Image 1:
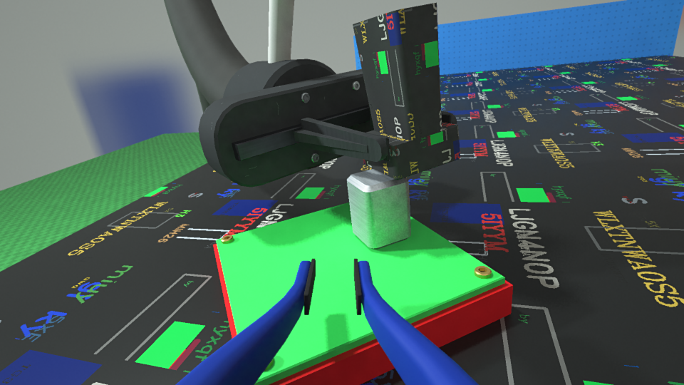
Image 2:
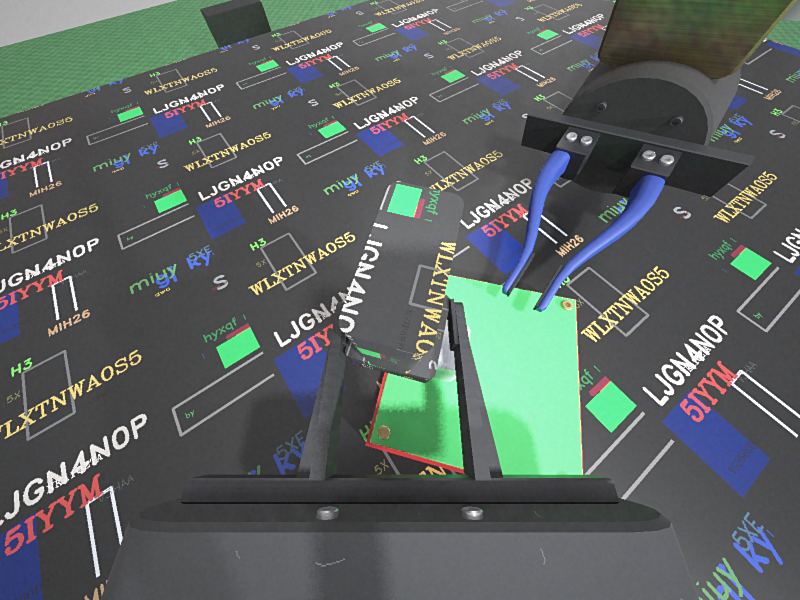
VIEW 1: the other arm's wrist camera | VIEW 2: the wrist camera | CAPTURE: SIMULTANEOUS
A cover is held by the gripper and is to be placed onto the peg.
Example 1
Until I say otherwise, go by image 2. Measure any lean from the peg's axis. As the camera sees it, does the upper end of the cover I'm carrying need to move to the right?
No
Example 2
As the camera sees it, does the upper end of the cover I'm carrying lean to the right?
Yes
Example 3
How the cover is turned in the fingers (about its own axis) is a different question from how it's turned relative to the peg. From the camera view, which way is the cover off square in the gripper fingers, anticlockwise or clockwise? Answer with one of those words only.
clockwise
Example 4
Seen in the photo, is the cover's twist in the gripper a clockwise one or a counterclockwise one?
It's a clockwise twist.
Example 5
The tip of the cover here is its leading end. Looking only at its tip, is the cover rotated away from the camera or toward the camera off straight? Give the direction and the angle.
Away from the camera, 2.3°
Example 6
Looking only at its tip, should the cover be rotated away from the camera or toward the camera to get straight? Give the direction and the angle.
Toward the camera, 2.3°
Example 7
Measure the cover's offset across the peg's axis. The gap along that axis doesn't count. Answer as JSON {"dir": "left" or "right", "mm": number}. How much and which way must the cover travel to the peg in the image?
{"dir": "right", "mm": 19}
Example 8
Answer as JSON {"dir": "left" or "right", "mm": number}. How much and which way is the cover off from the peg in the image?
{"dir": "left", "mm": 19}
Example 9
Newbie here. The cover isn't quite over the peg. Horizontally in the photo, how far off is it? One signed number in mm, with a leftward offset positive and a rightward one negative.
+19 mm
